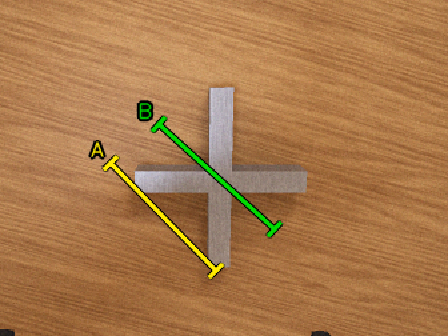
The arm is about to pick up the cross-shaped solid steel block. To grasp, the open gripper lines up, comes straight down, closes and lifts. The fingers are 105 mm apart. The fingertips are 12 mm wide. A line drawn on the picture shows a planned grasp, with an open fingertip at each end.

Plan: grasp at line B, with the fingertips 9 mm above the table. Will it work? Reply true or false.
true
